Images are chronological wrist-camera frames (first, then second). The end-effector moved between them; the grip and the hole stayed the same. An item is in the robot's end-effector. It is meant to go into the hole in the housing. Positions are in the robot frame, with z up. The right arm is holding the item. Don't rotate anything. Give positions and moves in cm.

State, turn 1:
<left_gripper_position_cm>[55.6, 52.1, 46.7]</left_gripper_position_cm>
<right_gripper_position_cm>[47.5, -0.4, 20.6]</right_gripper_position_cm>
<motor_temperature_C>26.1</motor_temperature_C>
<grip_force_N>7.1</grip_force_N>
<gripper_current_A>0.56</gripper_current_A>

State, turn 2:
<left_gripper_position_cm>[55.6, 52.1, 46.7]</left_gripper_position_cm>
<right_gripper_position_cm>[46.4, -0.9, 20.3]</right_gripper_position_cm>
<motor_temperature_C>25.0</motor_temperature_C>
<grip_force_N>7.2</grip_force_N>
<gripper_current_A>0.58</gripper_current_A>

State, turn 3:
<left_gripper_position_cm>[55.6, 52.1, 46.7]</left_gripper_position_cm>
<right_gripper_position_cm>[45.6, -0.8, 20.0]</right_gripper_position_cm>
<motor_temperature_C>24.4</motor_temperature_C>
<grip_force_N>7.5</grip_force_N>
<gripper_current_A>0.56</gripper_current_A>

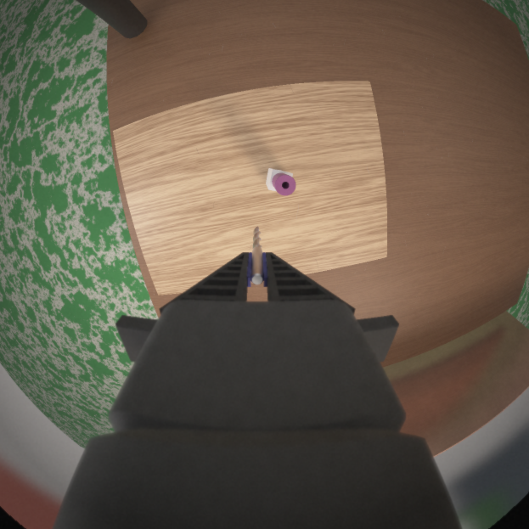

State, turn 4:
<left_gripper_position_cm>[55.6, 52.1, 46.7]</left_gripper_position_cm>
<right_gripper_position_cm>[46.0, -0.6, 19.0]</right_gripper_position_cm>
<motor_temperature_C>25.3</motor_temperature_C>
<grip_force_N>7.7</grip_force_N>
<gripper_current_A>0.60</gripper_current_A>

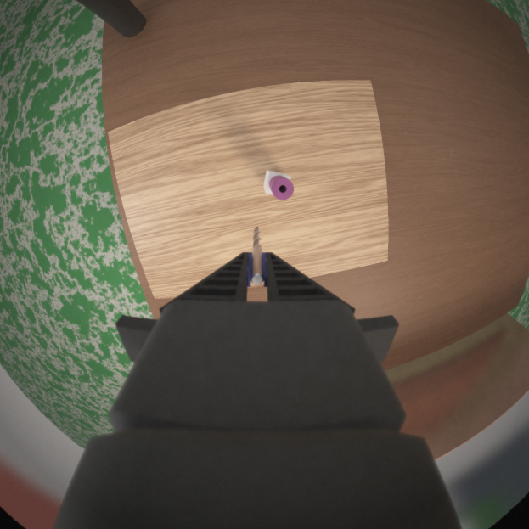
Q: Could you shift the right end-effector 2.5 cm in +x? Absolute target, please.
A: [48.5, -0.6, 19.0]
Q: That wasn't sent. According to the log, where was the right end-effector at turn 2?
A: [46.4, -0.9, 20.3]
